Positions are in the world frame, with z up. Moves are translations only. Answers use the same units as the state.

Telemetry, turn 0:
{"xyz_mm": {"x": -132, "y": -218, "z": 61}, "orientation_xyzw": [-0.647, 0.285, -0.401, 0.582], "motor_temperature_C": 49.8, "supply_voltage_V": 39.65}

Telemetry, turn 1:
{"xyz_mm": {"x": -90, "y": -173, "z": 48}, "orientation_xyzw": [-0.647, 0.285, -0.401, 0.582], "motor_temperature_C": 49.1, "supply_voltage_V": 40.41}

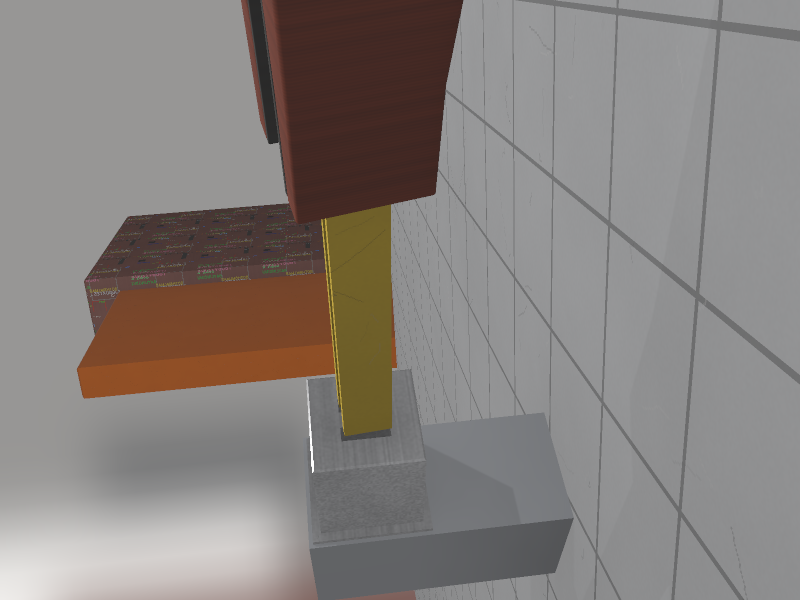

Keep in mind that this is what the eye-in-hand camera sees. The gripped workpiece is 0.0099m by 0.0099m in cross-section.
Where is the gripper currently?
{"x": -90, "y": -173, "z": 48}

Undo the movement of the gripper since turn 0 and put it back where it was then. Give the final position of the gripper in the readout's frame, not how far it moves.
{"x": -132, "y": -218, "z": 61}
